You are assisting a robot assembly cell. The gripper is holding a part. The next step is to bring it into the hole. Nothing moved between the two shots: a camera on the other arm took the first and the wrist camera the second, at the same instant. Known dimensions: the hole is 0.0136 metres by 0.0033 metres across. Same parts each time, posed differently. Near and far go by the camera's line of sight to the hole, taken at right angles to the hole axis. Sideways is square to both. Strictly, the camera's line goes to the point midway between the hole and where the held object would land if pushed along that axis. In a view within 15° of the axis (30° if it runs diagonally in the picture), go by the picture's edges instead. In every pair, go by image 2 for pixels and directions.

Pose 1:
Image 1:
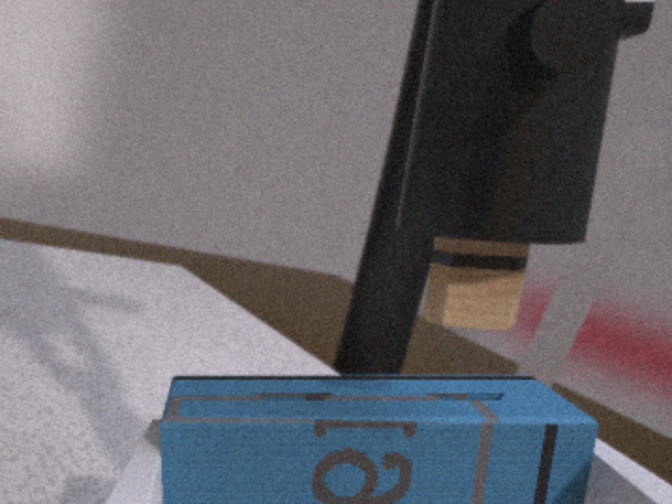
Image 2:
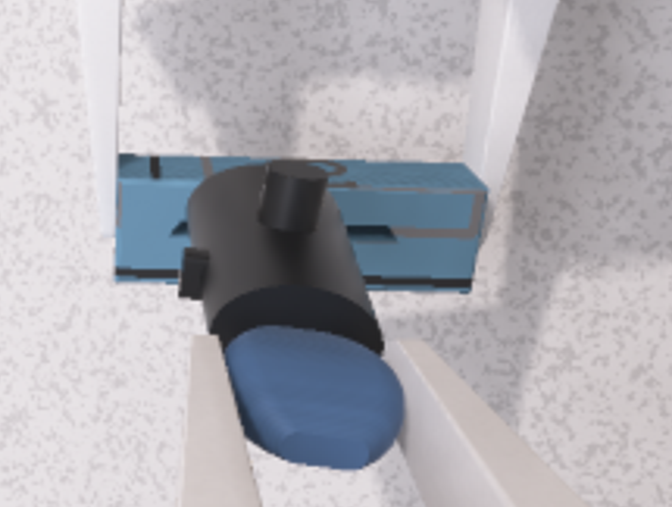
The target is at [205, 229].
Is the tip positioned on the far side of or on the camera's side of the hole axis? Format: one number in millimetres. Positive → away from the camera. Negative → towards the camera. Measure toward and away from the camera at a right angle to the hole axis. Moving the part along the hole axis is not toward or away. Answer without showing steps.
-10.5

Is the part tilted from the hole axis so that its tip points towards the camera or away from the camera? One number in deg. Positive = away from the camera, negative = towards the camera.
2

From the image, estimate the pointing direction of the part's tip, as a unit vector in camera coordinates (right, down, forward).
[0.09, -0.35, 0.93]

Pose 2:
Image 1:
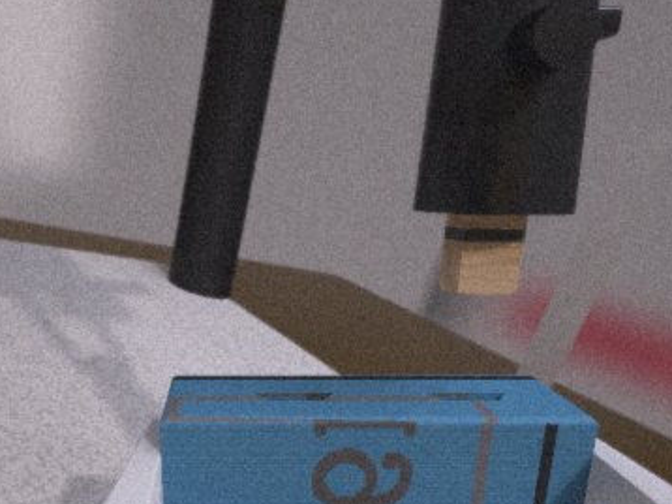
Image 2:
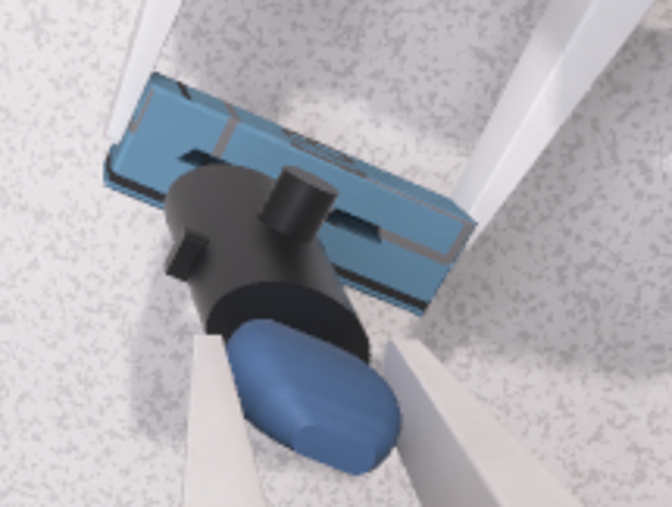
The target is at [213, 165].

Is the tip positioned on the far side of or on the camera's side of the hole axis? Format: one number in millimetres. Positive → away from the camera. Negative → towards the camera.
0.0

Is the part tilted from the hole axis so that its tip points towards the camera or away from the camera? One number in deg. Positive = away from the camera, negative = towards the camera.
0

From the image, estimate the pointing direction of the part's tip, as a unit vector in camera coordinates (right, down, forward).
[0.01, -0.34, 0.94]
